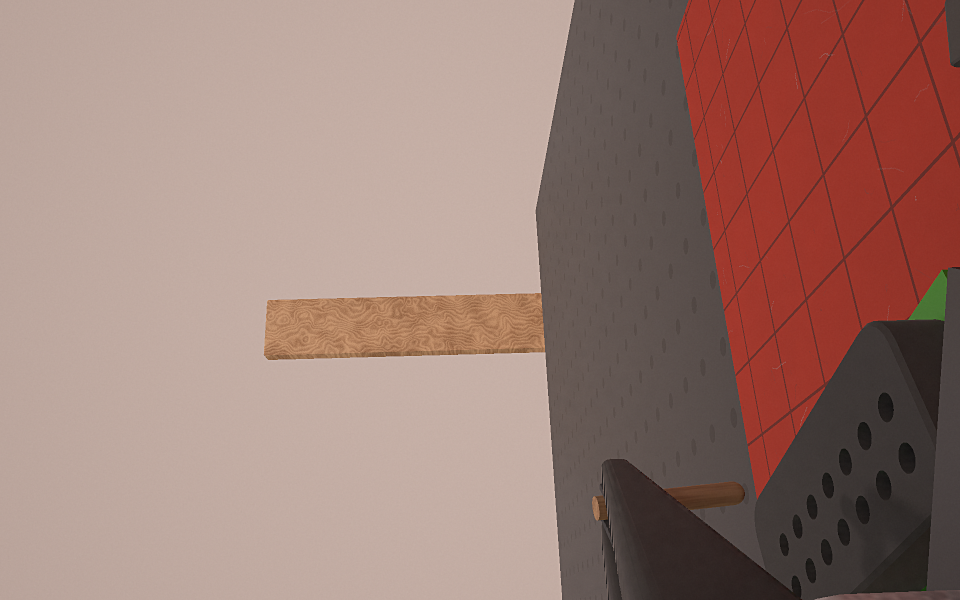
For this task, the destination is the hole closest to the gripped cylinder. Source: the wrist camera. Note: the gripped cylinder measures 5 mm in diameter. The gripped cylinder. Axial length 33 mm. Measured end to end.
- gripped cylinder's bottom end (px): (743, 492)
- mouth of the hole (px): (827, 485)
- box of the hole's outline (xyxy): [822, 472, 833, 498]
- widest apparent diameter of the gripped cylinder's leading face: 11 px
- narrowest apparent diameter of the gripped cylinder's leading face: 5 px
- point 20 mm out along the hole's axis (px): (738, 488)
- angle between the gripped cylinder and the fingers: 83°
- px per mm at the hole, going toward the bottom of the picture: 4.7
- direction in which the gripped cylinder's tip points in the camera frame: [0.99, -0.07, 0.16]
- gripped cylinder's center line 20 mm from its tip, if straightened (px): (652, 495)
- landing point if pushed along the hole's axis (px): (830, 489)
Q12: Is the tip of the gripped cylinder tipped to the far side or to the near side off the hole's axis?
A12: far side
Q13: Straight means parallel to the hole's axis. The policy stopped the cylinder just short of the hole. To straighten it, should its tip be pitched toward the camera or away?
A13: Its tip should be pitched toward the camera.
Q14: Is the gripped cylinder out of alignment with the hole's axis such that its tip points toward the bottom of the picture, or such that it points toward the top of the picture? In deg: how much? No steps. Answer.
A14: 4° up
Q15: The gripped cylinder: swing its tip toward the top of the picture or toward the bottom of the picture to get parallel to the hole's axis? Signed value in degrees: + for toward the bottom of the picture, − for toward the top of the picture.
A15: 4
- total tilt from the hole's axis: 7°
